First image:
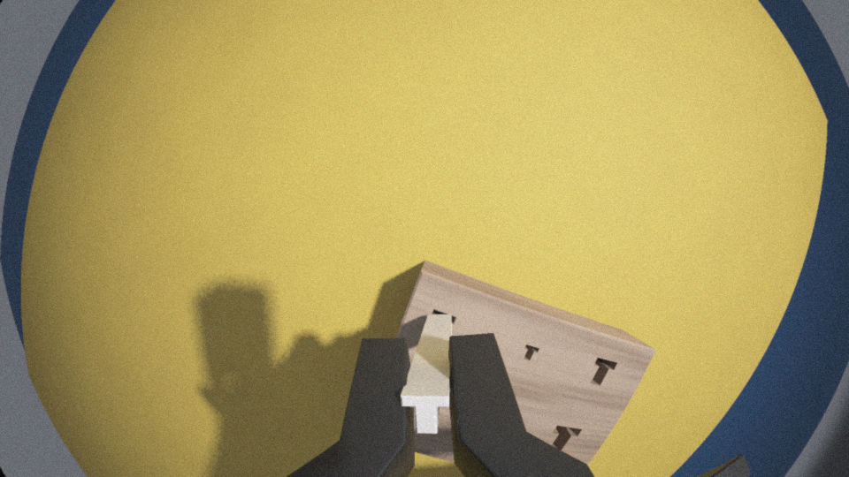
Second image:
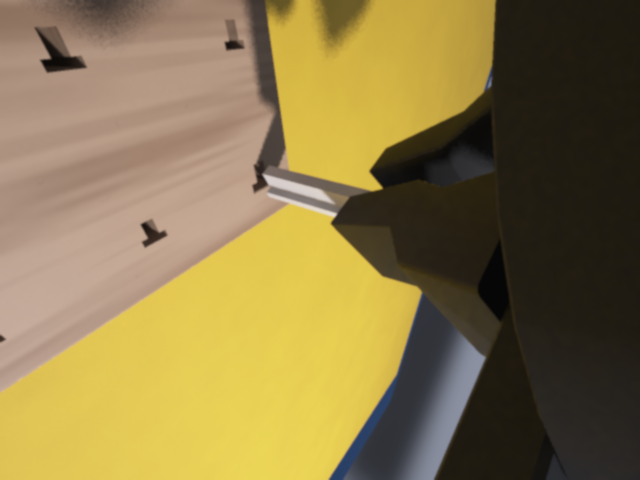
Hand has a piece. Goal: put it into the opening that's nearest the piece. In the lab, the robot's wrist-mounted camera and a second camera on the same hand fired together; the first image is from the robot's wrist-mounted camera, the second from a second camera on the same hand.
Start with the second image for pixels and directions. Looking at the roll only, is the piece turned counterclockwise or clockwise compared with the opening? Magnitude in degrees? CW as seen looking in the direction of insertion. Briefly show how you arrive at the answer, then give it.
Across its tip, its midline runs from (263, 188) to (277, 169)
Matched to the opening, that would run from (261, 183) to (278, 173)
So it's rolled about 23° counterclockwise
Answer: 23 deg counterclockwise
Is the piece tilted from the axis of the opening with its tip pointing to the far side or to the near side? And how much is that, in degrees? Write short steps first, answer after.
Tip at (270, 178)
20 mm back along its center line: (325, 193)
If it were straight, that would be at (323, 194)
The difference has a component of 2.3 px to the far side
At about 1.99 px/mm, that's 2.3 / 1.99 = 1.2 mm
Its tail end leans asin(1.2 / 20) = 3° that way, so its tip points to the near side
Answer: 3 deg to the near side
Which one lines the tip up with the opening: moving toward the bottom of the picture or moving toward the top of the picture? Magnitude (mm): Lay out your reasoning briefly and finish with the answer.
Tip at (270, 178), opening at (261, 175)
Gap along the axis ≈ 3.2 mm
Pushed straight in, it lands at (263, 176)
Its miss has a component of 1.0 px toward the bottom of the picture
Scale that way ≈ 3.26 px/mm
Offset = 1.0 / 3.26 = 0.3 mm
Answer: 0.3 mm up
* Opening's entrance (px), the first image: (440, 324)
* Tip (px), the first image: (440, 325)
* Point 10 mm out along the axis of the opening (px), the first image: (440, 334)
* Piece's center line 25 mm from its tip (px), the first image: (435, 351)
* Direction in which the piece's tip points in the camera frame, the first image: [0.07, 0.01, 1.00]
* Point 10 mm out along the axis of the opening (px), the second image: (285, 182)
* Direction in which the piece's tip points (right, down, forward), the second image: [-0.84, -0.30, 0.44]
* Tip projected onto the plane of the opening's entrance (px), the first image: (440, 322)
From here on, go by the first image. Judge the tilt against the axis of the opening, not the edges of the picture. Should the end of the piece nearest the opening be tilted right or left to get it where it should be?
left
